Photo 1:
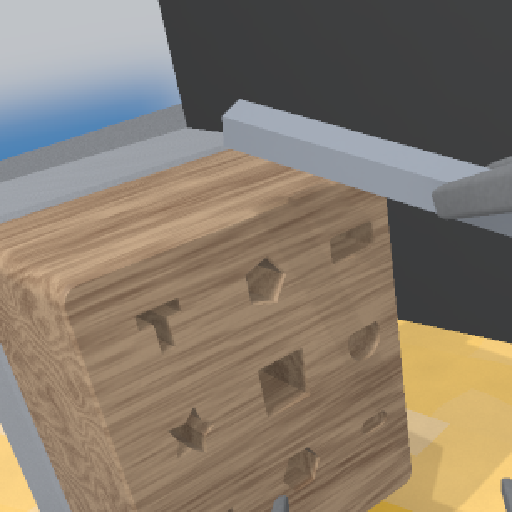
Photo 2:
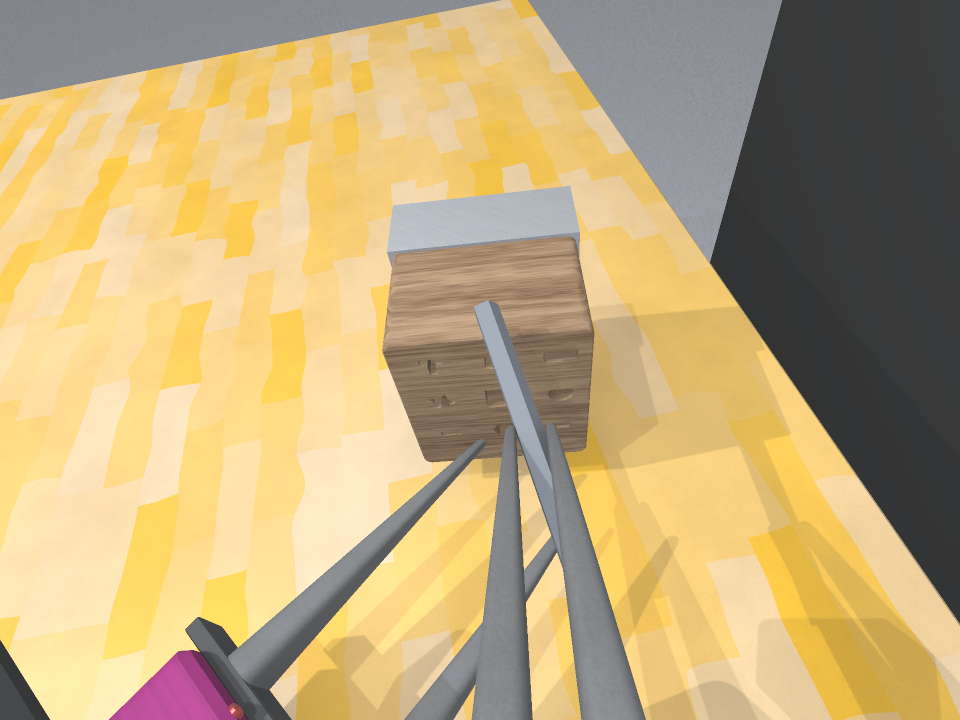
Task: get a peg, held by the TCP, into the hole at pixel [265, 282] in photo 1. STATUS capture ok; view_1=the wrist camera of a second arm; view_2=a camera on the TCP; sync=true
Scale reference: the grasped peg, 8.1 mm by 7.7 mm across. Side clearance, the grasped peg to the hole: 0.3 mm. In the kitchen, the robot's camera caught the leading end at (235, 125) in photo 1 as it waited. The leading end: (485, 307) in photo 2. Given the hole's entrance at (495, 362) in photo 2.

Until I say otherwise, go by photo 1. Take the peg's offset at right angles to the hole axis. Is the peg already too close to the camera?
Yes
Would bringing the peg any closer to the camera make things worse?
Yes
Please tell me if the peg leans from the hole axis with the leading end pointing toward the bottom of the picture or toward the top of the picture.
up
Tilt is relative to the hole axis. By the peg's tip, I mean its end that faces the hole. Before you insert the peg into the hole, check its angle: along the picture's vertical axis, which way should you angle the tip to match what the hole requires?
Down
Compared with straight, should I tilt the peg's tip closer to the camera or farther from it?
Farther from the camera.
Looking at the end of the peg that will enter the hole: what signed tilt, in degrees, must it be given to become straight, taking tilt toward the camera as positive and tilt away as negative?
-19°
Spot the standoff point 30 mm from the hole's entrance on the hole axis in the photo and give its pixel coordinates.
(375, 320)
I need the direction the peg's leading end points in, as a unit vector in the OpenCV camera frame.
[-0.83, -0.38, 0.40]
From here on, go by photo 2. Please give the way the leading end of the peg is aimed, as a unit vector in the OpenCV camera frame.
[-0.28, -0.85, 0.44]
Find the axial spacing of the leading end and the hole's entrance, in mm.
1.4 mm
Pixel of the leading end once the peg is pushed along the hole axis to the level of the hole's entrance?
(484, 304)
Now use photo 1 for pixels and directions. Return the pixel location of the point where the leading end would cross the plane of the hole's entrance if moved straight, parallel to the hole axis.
(231, 125)
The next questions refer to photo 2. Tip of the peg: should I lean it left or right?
Right.
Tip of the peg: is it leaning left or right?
Left.
